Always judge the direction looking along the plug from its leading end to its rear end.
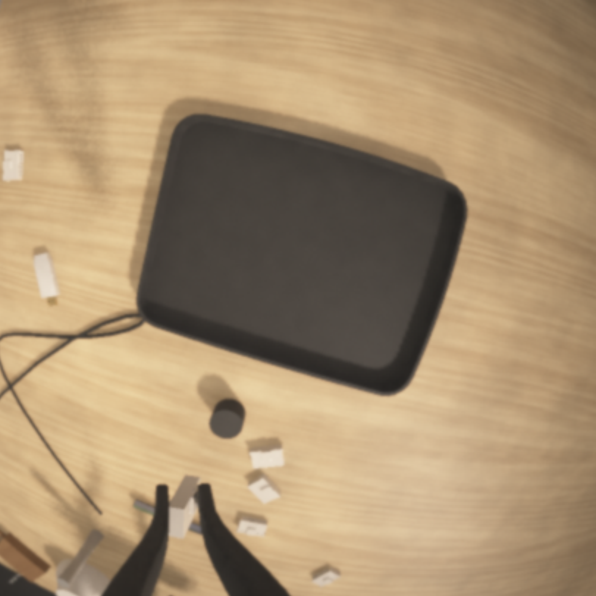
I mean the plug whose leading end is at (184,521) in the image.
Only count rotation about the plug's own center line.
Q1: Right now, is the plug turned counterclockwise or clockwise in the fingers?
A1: counterclockwise

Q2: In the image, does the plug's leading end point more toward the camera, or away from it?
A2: away
